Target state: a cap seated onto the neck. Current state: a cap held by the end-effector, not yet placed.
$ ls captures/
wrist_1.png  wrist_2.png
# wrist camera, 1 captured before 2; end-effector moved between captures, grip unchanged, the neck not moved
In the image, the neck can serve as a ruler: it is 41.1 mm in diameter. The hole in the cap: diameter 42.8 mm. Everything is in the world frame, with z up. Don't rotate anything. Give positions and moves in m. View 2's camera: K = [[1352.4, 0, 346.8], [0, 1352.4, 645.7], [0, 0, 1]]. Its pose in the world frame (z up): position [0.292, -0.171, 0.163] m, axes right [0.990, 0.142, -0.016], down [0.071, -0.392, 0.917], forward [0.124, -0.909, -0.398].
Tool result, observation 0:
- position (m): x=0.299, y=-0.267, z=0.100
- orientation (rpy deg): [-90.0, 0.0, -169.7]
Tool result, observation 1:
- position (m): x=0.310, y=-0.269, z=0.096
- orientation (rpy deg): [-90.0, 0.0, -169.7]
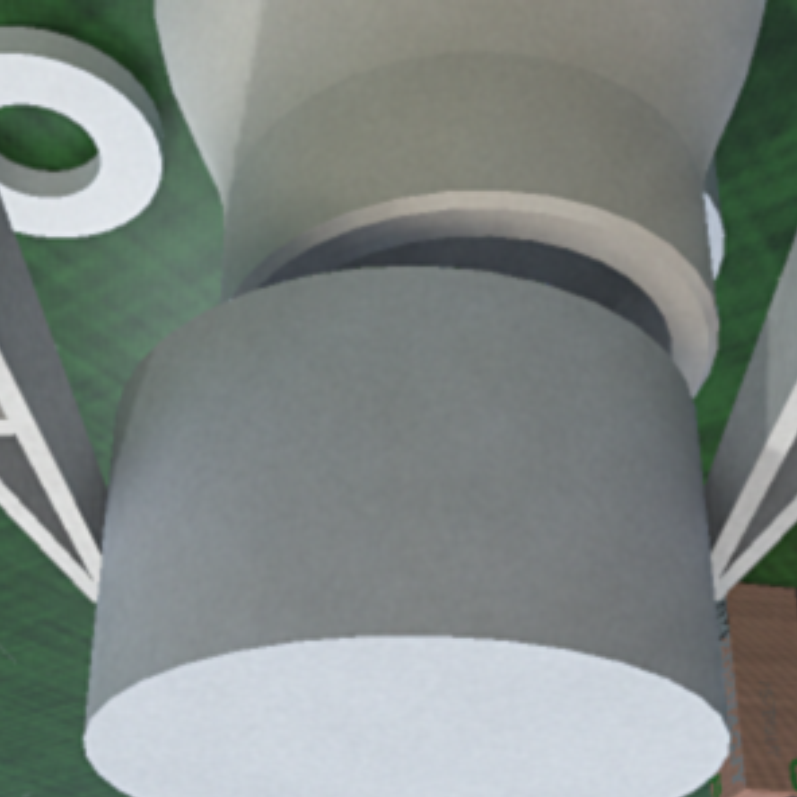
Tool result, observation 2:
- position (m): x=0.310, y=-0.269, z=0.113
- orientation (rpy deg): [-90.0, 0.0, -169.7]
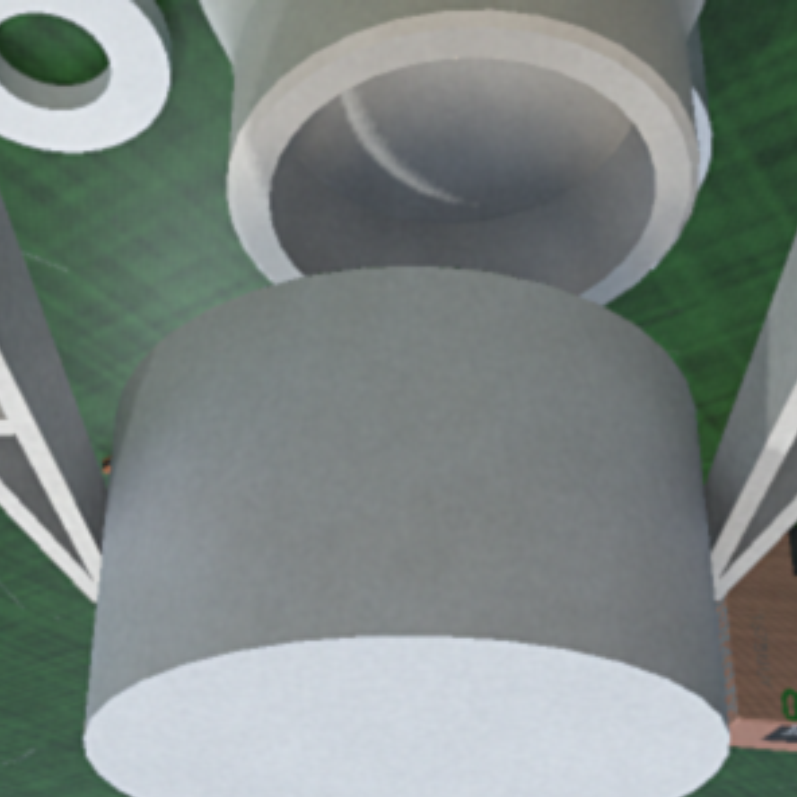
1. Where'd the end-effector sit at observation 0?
x=0.299, y=-0.267, z=0.100

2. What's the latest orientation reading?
[-90.0, 0.0, -169.7]
